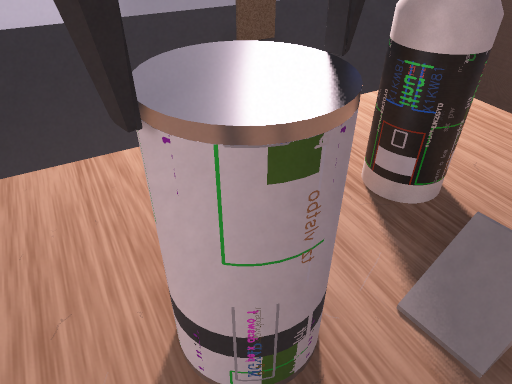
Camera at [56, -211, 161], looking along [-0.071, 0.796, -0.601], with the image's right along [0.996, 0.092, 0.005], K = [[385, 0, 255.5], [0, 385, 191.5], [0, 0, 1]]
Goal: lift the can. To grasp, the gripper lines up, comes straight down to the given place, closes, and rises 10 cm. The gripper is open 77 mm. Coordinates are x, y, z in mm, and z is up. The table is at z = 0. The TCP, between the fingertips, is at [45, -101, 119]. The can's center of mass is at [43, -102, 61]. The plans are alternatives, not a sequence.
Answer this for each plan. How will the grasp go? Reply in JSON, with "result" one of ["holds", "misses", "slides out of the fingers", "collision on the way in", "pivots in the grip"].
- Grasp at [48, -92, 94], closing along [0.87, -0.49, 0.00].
{"result": "holds"}
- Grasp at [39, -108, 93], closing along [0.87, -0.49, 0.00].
{"result": "holds"}
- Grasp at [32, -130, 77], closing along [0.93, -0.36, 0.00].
{"result": "slides out of the fingers"}
